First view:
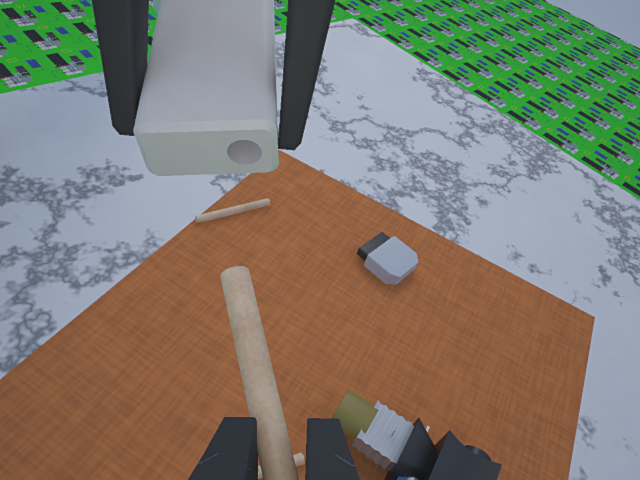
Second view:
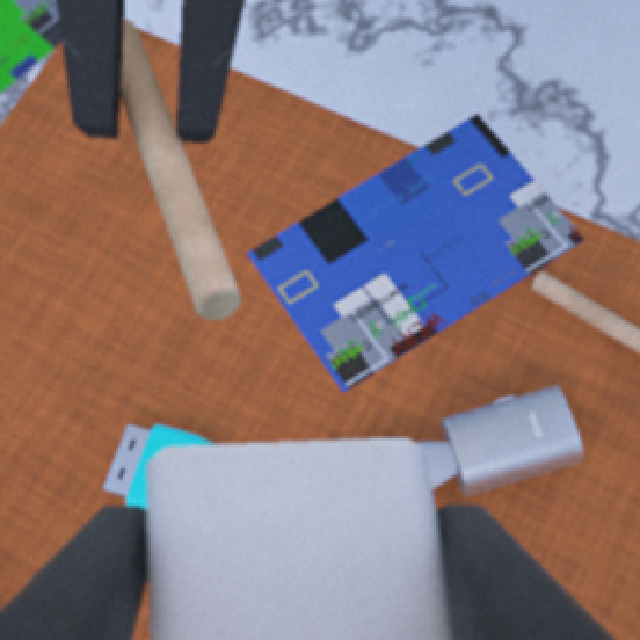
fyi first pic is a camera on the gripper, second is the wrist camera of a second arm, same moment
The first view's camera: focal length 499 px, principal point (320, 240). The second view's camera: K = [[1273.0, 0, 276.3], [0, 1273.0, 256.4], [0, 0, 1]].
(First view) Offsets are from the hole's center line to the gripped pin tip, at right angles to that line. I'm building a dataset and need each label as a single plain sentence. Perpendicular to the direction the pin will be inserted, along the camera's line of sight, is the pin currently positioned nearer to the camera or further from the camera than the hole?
It is positioned further from the camera.
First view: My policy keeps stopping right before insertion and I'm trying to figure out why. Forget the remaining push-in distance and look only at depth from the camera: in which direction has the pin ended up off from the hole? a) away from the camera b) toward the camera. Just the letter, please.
a
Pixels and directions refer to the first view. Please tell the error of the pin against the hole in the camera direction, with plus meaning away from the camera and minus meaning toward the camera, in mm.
+8 mm
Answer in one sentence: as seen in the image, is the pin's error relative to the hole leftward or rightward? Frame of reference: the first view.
Its error is leftward.
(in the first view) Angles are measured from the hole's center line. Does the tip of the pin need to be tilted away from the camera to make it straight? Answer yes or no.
yes
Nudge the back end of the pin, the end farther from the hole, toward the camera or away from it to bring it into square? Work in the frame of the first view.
Toward the camera
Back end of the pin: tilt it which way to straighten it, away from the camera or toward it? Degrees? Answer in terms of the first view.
Toward the camera, 9°
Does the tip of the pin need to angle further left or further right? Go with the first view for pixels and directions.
Further right
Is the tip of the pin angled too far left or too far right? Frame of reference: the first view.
Too far left
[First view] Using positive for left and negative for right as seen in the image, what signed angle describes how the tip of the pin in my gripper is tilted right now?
13°
